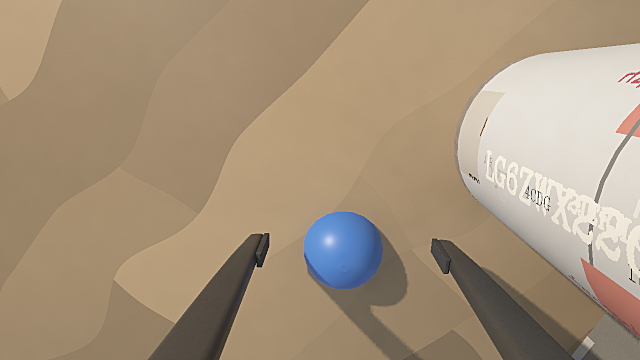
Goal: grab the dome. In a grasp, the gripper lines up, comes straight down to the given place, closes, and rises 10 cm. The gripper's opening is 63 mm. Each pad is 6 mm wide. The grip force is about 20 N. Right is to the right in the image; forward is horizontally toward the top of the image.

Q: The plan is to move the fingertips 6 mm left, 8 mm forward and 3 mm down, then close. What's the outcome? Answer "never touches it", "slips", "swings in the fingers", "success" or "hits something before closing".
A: never touches it

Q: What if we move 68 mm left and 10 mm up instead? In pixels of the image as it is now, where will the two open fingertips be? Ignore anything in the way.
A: [81, 249] and [251, 255]

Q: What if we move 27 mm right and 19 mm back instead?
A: [337, 283] and [494, 288]
